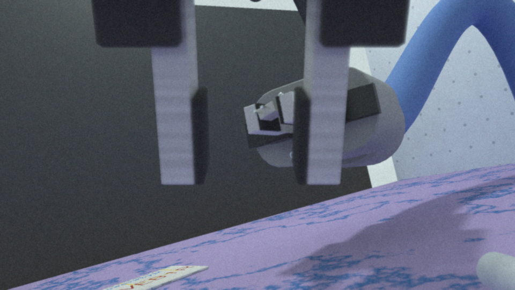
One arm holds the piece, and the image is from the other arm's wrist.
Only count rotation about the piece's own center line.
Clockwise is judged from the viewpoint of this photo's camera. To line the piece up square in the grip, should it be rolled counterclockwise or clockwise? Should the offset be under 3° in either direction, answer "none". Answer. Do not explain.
clockwise
